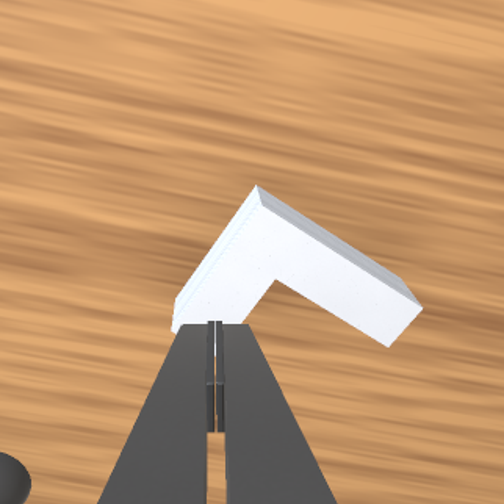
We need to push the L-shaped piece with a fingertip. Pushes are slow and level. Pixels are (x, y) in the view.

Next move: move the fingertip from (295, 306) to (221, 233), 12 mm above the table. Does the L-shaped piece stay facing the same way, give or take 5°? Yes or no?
No
